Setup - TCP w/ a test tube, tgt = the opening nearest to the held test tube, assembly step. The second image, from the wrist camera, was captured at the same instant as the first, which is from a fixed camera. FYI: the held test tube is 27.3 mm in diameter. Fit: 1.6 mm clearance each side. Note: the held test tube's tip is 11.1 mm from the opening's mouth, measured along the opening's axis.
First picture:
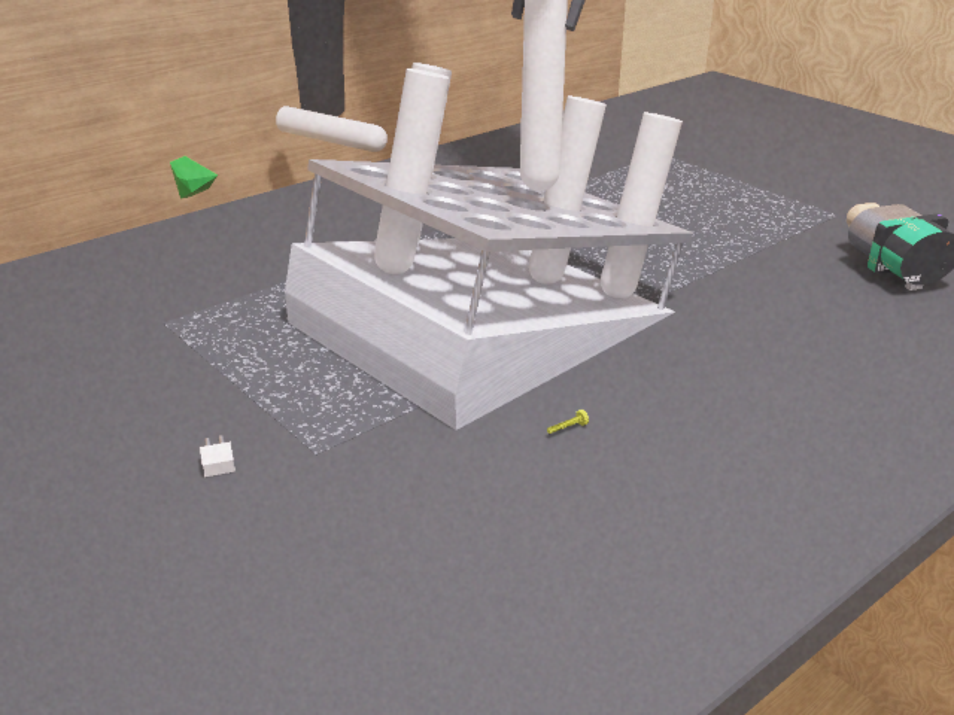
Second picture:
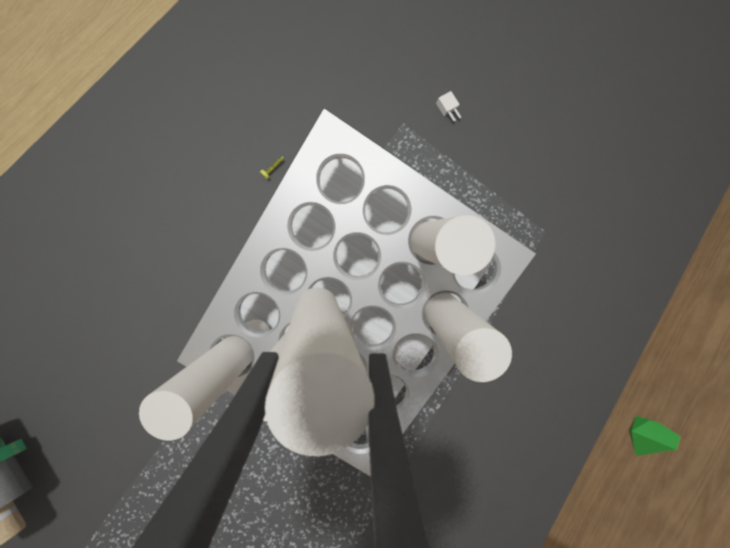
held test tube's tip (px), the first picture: (539, 190)
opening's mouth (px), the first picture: (526, 203)
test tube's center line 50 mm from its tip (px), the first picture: (541, 115)
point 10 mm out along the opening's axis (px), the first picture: (529, 189)
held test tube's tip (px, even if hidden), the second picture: (317, 304)
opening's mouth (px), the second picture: (328, 300)
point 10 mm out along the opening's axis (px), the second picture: (326, 303)
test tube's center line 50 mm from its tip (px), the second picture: (317, 322)
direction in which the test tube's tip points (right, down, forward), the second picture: [-0.17, -0.09, 0.98]
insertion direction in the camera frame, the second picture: [0.02, -0.14, 0.99]
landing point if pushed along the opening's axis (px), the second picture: (319, 300)
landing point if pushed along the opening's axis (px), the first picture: (535, 206)
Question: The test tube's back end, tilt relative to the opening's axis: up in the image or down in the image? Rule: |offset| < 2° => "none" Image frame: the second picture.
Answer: up
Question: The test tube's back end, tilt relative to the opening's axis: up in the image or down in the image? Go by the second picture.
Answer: up
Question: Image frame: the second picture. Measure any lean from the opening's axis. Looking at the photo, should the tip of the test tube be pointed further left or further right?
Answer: It should be pointed further right.
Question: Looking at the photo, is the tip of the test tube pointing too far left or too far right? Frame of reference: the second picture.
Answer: It's pointing too far left.
